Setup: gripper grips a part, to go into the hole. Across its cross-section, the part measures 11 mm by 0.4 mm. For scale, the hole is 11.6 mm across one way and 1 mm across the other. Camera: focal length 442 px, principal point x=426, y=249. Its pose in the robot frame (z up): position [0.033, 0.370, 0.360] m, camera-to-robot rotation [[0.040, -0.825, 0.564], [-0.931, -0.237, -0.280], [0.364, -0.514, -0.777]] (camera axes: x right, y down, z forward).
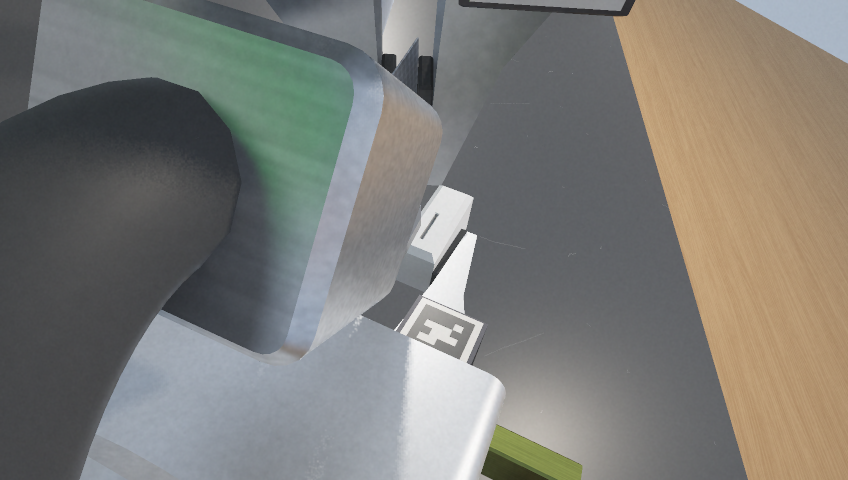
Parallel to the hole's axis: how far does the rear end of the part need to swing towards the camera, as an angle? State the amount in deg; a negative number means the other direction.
-16
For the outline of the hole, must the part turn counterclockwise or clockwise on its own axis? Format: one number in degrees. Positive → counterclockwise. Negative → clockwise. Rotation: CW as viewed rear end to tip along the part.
0
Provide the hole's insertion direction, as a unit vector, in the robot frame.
[-0.13, -0.27, -0.95]
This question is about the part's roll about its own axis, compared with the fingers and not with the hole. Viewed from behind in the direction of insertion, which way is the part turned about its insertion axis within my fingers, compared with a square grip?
Clockwise
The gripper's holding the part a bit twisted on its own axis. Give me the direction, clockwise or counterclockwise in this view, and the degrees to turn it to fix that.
Counterclockwise, 25°
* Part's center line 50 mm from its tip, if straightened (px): x=431, y=54
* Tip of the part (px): x=411, y=241
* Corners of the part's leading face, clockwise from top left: x=419, y=224, x=421, y=225, x=403, y=258, x=401, y=258
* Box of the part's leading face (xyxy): [401, 224, 421, 258]
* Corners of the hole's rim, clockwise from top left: x=435, y=212, x=438, y=214, x=422, y=238, x=419, y=237
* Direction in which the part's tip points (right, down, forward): [-0.01, 0.44, 0.90]
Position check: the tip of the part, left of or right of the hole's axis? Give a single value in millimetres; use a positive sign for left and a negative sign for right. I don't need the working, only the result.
4.3
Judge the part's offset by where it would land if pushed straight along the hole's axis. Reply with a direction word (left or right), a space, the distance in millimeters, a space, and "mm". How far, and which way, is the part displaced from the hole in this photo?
left 4.3 mm
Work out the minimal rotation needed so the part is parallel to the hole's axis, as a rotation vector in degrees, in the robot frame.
[5, 15, -5]
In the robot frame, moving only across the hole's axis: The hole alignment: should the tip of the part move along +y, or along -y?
-y
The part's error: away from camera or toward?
Toward the camera.
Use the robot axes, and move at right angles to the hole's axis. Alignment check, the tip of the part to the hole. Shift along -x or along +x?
+x
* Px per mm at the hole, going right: 3.4
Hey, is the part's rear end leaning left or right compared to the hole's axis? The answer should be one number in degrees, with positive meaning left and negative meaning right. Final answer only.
4
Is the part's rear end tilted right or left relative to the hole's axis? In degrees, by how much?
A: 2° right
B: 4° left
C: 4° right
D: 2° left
B
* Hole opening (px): x=429, y=225
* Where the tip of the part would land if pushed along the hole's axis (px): x=410, y=255
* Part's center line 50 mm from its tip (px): x=404, y=100
